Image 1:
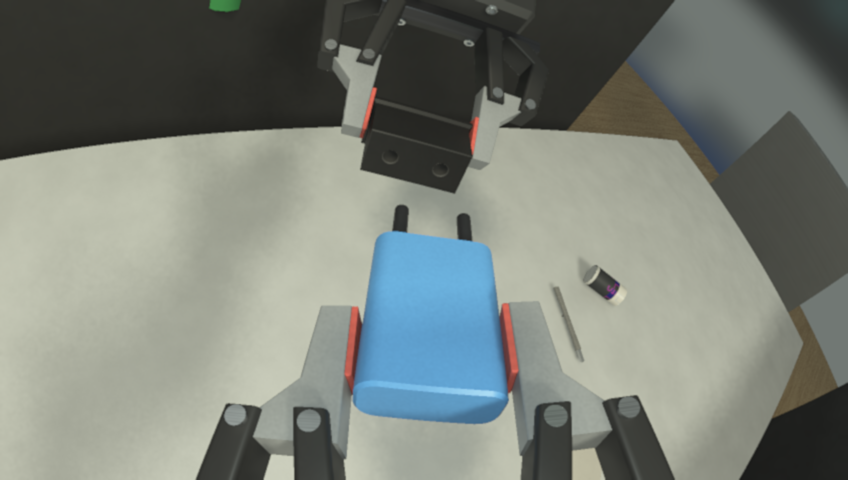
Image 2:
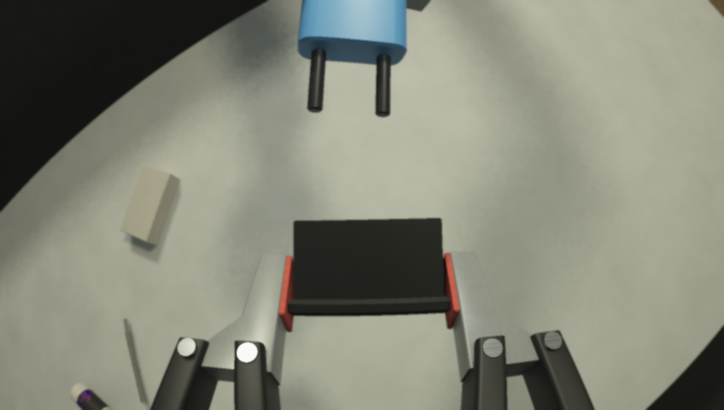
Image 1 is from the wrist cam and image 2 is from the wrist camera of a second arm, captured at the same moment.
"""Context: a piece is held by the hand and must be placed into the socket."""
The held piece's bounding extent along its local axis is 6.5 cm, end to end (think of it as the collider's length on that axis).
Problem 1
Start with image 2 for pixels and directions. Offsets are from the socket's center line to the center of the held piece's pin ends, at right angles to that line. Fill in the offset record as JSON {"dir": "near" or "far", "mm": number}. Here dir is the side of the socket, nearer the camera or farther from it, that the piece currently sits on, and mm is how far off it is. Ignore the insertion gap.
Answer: {"dir": "near", "mm": 3.7}

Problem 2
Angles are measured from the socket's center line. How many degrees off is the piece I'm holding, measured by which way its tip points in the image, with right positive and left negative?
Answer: -3°

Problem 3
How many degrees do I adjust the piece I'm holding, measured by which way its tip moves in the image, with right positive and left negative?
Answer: 3°

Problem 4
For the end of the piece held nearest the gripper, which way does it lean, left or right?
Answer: right

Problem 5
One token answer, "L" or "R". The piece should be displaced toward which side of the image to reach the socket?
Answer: R

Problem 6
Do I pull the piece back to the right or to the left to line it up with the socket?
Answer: right

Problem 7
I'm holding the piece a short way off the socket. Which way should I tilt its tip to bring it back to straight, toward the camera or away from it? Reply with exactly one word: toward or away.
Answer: toward

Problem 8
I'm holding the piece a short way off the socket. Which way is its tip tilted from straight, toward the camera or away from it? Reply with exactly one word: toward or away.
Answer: away

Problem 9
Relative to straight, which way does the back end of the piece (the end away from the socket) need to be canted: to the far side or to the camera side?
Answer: Far side
